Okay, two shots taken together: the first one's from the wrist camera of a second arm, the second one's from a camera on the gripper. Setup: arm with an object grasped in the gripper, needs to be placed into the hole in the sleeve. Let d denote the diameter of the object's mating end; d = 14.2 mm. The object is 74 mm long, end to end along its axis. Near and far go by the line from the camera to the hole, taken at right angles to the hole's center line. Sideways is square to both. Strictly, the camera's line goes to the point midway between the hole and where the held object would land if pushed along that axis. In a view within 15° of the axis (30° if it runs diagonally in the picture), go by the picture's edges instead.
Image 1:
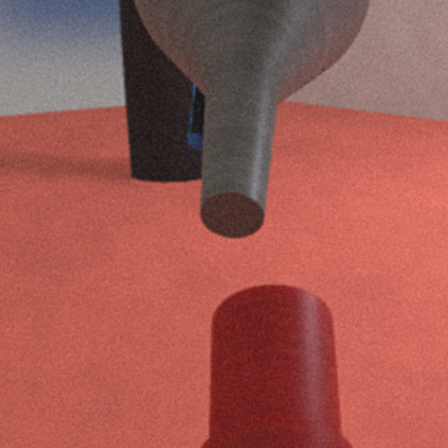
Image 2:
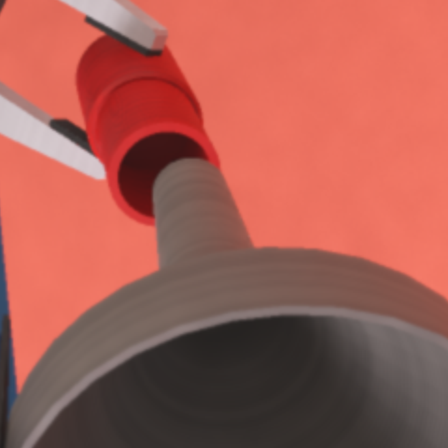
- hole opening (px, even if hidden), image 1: (272, 325)
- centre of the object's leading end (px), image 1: (232, 216)
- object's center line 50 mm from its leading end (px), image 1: (247, 31)
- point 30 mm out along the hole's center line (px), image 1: (269, 194)
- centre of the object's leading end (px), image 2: (190, 192)
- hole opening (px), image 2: (164, 175)
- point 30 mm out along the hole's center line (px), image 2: (195, 253)
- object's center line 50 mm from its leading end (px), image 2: (238, 390)
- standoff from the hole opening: 23 mm
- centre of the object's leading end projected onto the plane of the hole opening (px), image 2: (167, 139)
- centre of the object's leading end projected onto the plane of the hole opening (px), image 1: (231, 318)
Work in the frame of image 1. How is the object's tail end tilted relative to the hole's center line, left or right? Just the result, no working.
right
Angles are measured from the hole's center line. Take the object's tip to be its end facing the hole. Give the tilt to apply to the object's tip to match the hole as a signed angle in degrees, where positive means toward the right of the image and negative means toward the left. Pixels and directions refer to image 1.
+3°
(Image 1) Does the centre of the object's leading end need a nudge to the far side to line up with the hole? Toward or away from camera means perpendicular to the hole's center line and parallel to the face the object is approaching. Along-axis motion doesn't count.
yes
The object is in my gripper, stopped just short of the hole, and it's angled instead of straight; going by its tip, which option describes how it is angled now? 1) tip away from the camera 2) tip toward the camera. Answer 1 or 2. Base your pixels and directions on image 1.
1
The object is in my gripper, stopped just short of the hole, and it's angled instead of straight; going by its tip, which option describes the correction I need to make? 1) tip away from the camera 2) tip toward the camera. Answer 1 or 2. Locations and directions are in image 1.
2
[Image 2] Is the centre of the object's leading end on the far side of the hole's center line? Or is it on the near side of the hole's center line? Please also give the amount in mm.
near side, 6 mm
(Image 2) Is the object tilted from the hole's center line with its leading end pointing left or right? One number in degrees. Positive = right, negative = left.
4
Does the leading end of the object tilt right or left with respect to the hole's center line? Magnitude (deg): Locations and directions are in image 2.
right, 4°
